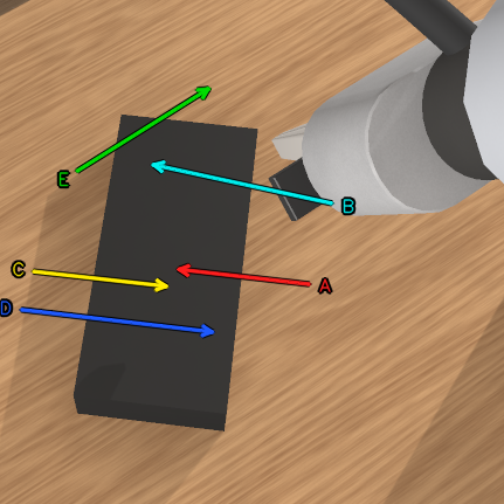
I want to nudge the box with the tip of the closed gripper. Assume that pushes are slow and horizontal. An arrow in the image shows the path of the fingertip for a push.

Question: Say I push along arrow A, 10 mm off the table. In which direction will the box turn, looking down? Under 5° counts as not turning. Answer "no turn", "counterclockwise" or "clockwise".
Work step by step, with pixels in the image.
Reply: The push goes from (308, 284) to (179, 269).
In the image, it goes mostly left.
The center of mass is at (170, 266).
The push's line passes through the center of mass.
Pushing left, through the center of mass, slides it with almost no turn.
Answer: no turn
